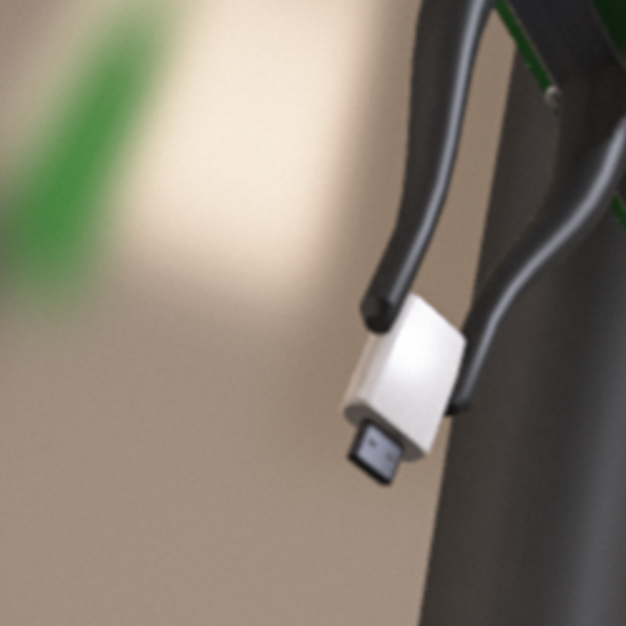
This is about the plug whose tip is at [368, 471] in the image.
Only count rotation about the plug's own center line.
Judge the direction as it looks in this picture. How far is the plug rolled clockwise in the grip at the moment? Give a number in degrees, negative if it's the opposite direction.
-12.7

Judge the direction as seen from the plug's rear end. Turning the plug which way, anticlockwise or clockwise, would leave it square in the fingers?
anticlockwise

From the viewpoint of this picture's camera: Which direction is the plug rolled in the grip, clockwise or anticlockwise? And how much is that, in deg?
anticlockwise, 12.7°
